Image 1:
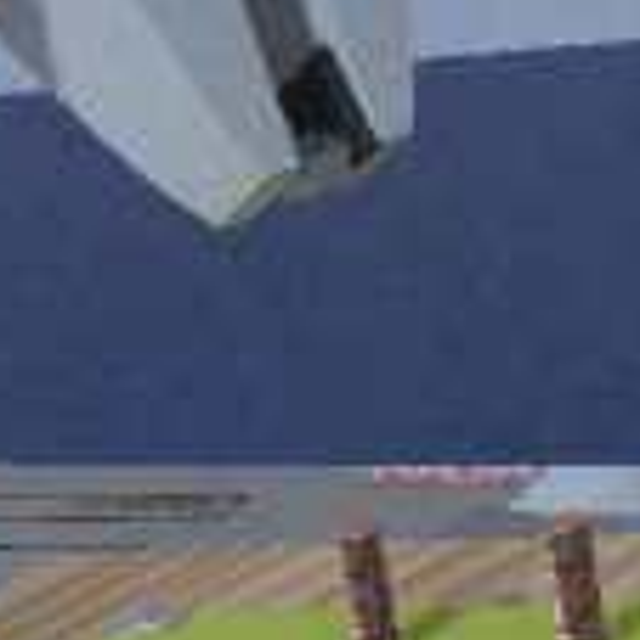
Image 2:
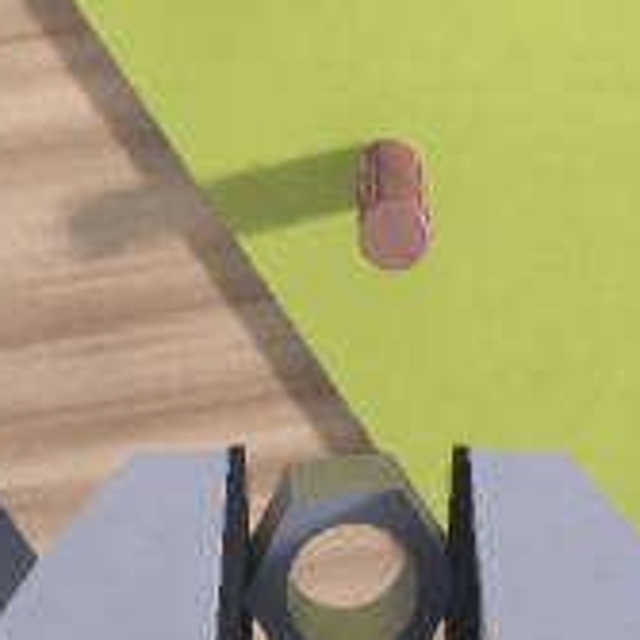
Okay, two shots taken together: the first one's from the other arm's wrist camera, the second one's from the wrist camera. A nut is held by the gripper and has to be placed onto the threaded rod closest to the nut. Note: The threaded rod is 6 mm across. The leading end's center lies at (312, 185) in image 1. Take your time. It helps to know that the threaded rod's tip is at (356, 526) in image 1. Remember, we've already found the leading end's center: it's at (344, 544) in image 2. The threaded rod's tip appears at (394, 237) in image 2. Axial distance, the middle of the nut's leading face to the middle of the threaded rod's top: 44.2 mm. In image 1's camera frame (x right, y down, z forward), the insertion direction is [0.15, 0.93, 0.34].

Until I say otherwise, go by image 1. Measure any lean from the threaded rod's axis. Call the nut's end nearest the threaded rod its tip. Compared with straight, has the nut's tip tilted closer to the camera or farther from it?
Farther from the camera.
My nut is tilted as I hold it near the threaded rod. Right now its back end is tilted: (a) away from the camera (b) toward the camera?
b
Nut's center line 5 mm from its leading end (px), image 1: (305, 146)
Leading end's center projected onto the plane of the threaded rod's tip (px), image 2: (346, 255)
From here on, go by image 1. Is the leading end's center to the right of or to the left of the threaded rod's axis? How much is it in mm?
2 mm right
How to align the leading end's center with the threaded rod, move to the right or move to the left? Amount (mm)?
2 mm left
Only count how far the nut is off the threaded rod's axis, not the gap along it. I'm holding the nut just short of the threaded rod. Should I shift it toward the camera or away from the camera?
I should shift it toward the camera.
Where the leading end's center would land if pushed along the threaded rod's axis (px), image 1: (373, 514)
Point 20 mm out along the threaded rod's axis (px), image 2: (402, 337)
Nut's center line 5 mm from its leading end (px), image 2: (352, 589)
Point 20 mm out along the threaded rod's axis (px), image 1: (329, 380)
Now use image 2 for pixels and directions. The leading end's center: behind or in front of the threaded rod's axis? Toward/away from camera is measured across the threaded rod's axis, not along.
Behind
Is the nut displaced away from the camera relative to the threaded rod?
Yes
